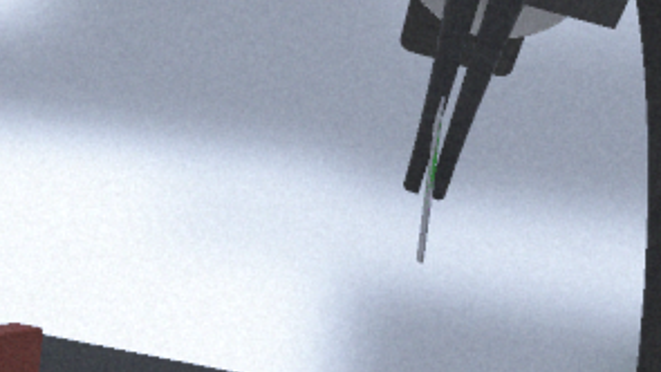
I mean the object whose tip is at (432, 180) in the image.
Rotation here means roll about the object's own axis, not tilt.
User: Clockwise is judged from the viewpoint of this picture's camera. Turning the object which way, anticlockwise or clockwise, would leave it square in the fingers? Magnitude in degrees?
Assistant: 10° clockwise
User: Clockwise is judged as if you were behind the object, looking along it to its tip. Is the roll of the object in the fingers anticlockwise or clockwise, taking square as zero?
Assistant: clockwise
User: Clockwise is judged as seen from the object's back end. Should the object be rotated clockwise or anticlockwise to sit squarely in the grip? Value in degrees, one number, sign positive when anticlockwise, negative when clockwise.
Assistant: 10
